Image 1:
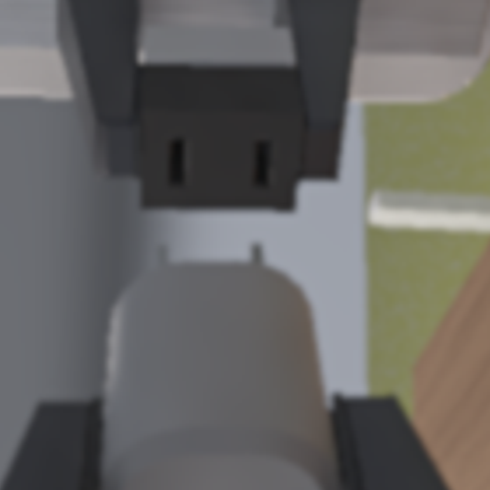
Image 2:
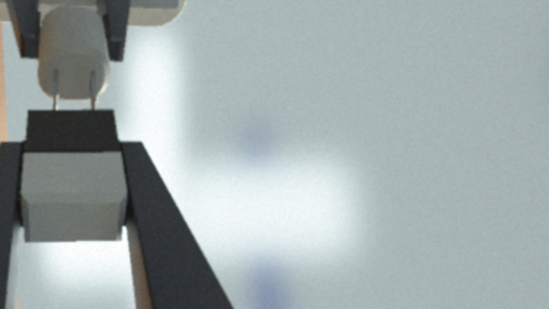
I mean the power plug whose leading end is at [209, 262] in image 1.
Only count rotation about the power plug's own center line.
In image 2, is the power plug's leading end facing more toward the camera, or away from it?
toward
